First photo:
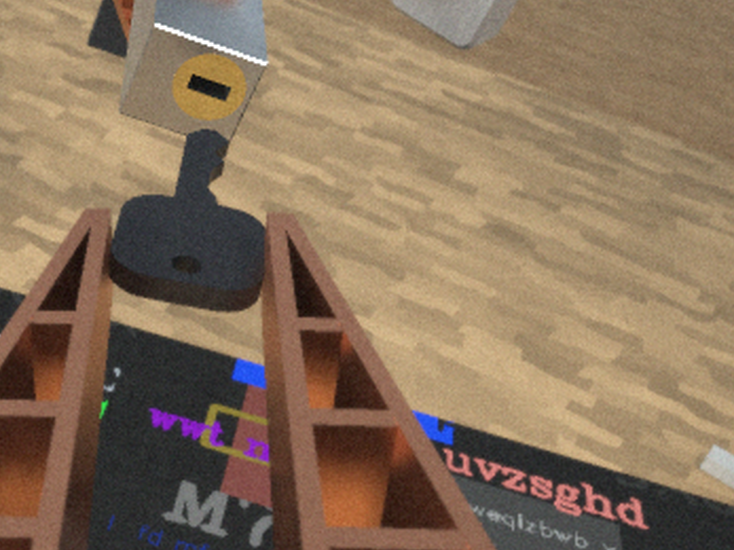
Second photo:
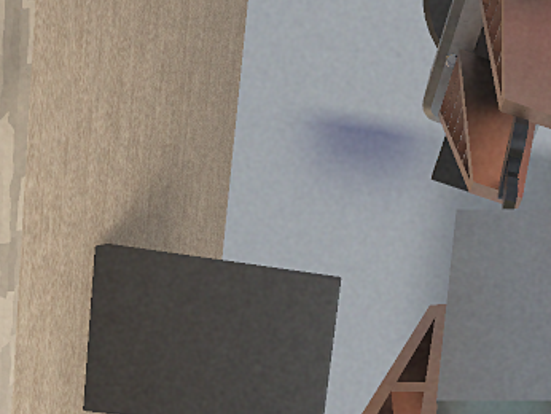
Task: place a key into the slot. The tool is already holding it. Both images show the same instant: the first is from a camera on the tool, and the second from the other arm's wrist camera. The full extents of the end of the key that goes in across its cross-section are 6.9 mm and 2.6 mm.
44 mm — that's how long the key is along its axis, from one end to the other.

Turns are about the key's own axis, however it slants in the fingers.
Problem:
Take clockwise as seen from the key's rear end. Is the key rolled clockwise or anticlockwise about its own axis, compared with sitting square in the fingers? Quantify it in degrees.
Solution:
8 deg clockwise
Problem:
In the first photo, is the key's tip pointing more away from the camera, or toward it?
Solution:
Away
